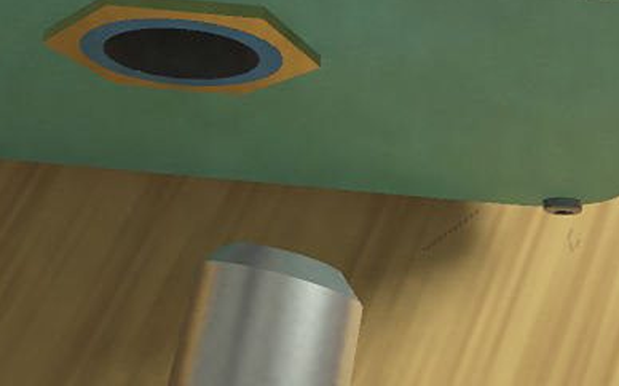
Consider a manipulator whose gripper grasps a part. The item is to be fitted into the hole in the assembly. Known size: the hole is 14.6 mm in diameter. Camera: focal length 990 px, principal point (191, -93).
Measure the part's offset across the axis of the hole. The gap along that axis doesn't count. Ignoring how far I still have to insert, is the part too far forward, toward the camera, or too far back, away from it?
It's too far back.
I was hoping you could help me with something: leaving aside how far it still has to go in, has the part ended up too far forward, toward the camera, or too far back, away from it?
back
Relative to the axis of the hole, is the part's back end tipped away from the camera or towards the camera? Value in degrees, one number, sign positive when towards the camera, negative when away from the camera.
0.6
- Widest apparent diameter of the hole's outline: 157 px
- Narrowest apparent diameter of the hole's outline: 50 px
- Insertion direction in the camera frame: [0.08, -0.89, 0.45]
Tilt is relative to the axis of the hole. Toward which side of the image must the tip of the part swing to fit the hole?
Left
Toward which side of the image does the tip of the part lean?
Right
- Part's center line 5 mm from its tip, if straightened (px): (281, 323)
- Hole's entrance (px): (181, 55)
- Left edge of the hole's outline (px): (103, 49)
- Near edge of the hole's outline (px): (178, 27)
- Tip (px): (283, 260)
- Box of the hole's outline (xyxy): [103, 27, 259, 79]
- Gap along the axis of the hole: 1.7 cm
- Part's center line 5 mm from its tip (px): (271, 321)
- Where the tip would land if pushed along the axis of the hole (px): (291, 65)
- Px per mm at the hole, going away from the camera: 3.5
